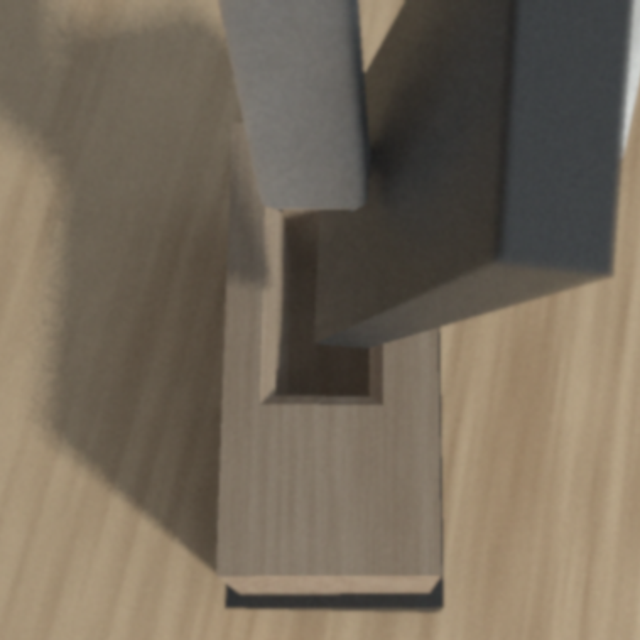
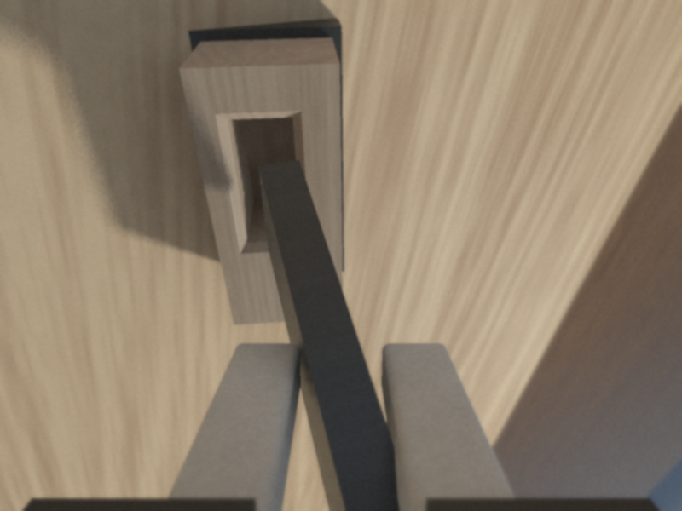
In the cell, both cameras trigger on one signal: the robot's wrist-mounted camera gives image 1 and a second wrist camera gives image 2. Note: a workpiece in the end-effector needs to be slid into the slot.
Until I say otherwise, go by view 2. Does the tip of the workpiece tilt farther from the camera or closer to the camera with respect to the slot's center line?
Closer

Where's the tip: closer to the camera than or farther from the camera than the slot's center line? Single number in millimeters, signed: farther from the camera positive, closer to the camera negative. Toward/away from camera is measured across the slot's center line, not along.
-2

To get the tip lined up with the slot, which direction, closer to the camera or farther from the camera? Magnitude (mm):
2 mm farther

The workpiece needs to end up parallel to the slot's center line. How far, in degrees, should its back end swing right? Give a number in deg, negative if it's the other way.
-14

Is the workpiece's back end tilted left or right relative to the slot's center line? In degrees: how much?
14 degrees right
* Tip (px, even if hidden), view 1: [346, 251]
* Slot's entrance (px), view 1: [323, 289]
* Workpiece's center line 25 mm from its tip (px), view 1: [382, 216]
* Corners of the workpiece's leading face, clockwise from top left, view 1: [325, 154], [375, 160], [366, 344], [317, 340]
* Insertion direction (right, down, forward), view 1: [-0.08, 0.19, 0.98]
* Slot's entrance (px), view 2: [267, 189]
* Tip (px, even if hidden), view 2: [281, 207]
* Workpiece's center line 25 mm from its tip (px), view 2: [307, 301]
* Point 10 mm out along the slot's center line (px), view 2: [265, 210]
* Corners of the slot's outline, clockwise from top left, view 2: [226, 122], [292, 120], [302, 244], [246, 247]
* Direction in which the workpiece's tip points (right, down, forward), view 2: [-0.27, -0.78, 0.57]
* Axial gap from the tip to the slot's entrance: 11 mm
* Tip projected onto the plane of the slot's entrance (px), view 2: [283, 184]
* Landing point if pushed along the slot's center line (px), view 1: [347, 284]

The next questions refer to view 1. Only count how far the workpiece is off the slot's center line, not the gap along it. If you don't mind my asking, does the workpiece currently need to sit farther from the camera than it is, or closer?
closer

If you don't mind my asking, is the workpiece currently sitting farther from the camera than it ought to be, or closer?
farther

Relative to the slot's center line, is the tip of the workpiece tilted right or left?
Left

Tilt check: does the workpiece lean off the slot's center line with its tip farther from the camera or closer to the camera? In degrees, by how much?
18 degrees farther

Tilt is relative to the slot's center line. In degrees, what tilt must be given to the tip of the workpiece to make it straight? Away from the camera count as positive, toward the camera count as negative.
-18°
